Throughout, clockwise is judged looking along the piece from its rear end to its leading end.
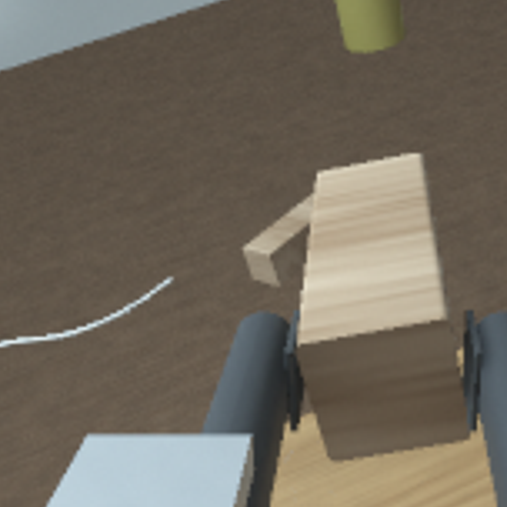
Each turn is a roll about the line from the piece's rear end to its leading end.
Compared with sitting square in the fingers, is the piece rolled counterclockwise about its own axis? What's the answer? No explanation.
yes
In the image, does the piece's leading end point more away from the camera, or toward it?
away
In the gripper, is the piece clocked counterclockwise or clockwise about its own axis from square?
counterclockwise
